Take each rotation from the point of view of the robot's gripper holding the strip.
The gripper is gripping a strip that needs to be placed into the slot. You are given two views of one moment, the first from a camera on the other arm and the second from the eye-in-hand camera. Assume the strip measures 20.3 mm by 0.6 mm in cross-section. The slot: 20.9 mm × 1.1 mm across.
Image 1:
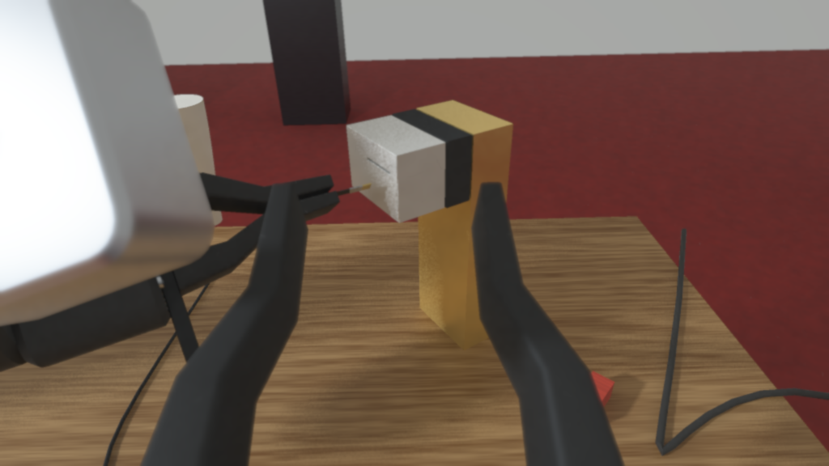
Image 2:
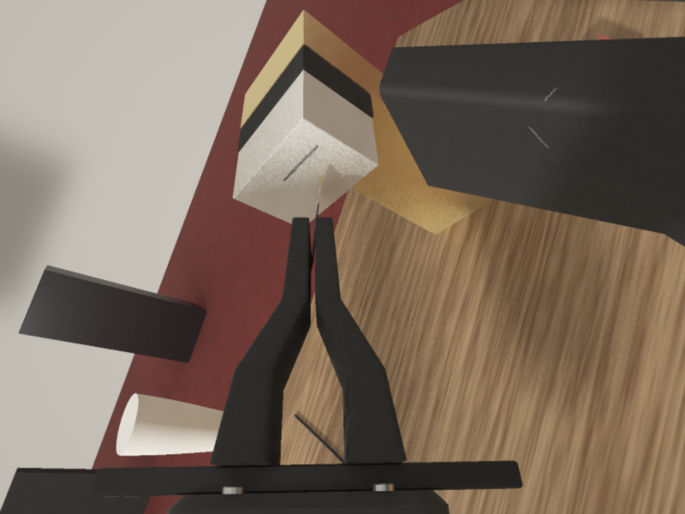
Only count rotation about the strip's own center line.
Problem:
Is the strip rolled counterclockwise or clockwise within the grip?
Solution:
clockwise
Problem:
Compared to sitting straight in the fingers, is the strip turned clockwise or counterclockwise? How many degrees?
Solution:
clockwise, 5°
